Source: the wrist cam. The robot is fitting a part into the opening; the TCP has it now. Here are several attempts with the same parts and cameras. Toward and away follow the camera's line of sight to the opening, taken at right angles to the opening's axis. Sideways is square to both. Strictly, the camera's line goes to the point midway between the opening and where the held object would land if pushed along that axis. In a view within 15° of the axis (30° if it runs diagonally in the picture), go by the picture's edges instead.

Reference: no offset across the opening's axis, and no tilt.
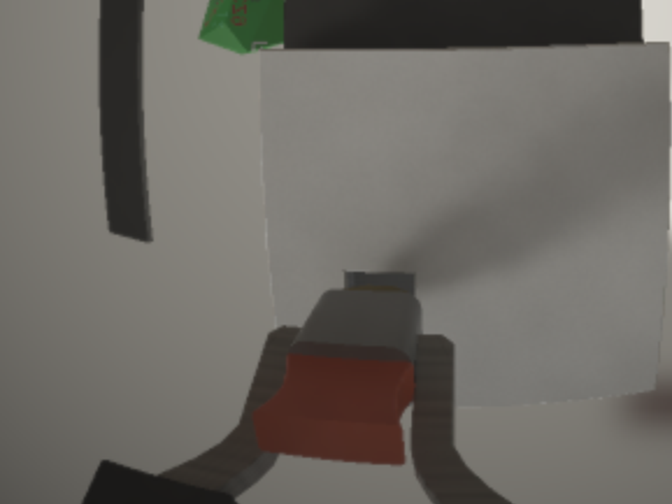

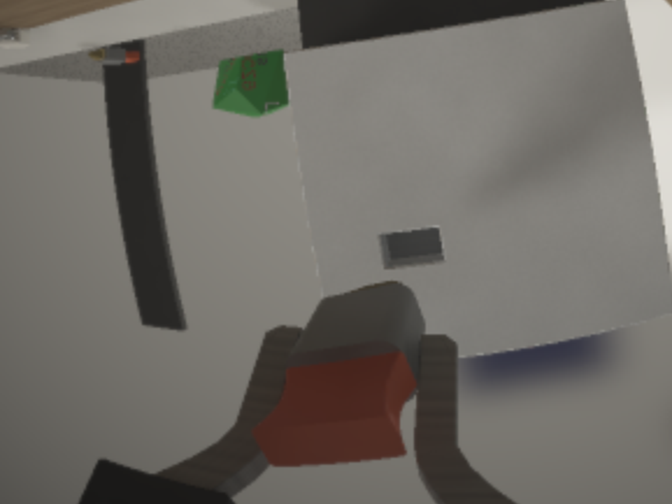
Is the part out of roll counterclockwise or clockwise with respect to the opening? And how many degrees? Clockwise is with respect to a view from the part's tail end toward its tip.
7 degrees counterclockwise
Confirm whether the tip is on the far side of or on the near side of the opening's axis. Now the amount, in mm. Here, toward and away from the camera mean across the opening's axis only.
5.2 mm to the far side
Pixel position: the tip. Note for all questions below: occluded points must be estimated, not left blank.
x=381, y=289
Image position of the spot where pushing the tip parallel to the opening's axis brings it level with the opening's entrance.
x=392, y=266
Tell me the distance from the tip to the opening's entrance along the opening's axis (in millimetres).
14.6

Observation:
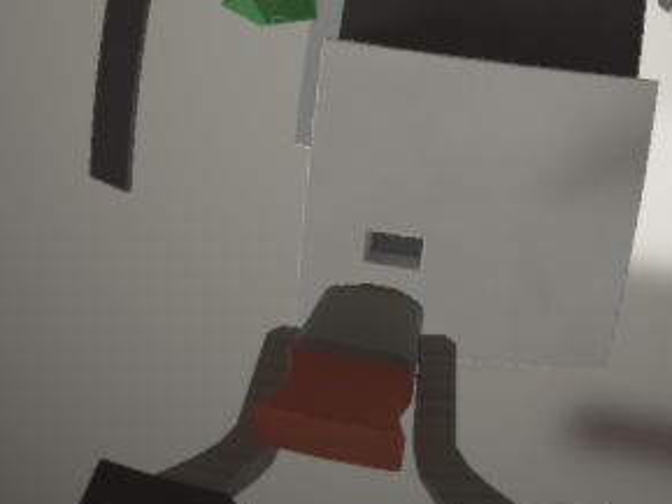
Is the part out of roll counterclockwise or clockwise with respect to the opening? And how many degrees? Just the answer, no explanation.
0 degrees
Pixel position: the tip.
x=380, y=292
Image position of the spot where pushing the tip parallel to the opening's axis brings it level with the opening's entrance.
x=395, y=250
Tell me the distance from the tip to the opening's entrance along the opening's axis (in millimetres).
21.5

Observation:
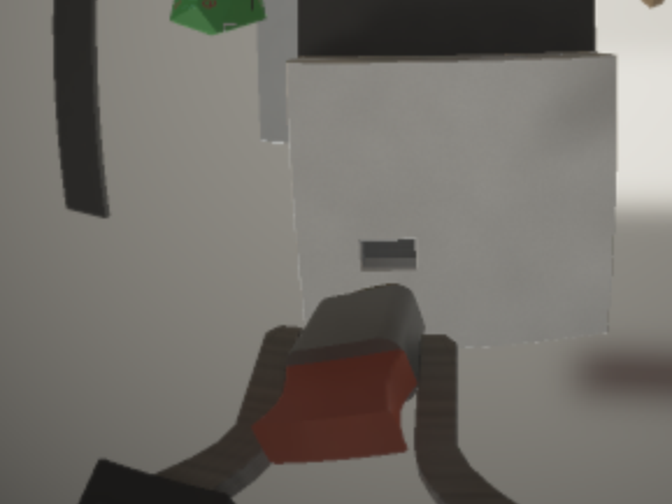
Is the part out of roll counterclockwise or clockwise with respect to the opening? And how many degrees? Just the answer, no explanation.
15 degrees counterclockwise
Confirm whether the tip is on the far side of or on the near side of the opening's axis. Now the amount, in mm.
3.5 mm to the near side
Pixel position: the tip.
x=380, y=292
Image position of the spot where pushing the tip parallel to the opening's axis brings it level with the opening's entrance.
x=385, y=240
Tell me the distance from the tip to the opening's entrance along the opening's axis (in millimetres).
24.5
